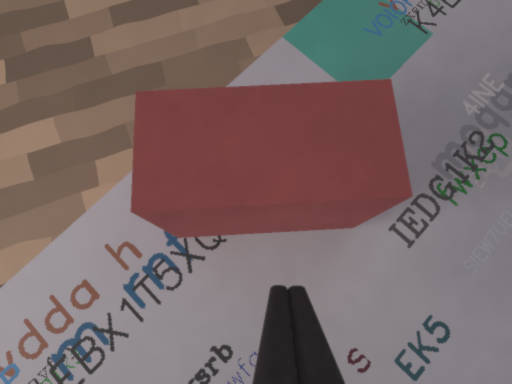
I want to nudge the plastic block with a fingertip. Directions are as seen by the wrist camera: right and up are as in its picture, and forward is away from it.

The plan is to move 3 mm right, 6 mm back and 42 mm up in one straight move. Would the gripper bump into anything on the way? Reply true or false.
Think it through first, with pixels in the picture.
Path of the gripper's tip: [286, 302] to [299, 167]
Height above the table: 39 mm to 56 mm
After 25 mm, a finger hits the plastic block at [283, 205].
Answer: true
